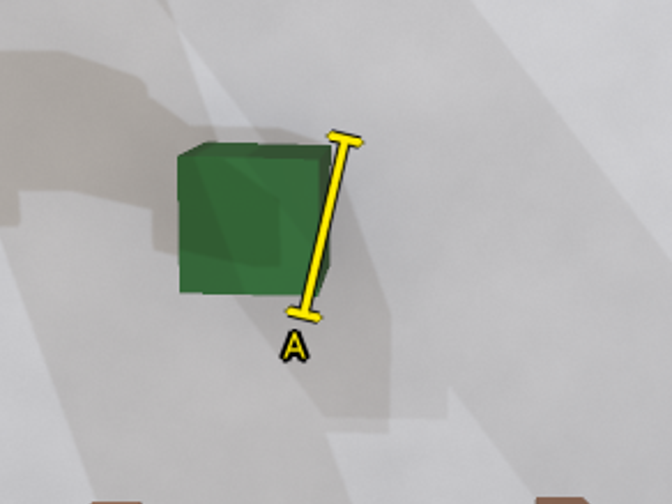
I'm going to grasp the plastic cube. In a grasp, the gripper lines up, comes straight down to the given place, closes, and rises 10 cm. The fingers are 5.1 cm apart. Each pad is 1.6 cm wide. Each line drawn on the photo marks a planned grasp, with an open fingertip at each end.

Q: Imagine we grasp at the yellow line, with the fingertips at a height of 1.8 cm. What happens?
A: It's held firmly, and lifts cleanly.
